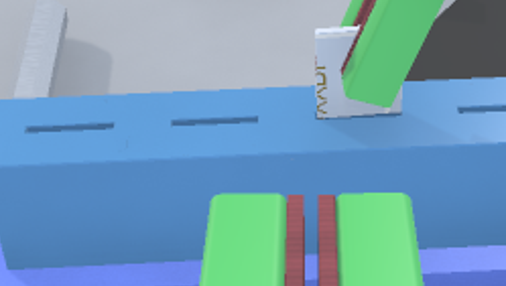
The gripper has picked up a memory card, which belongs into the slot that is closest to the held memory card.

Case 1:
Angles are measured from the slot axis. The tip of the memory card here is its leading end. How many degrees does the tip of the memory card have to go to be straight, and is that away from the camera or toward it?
7°, toward the camera
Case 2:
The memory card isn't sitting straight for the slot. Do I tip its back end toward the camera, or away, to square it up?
Away
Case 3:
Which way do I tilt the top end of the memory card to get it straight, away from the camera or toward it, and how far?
Away from the camera, 7 degrees
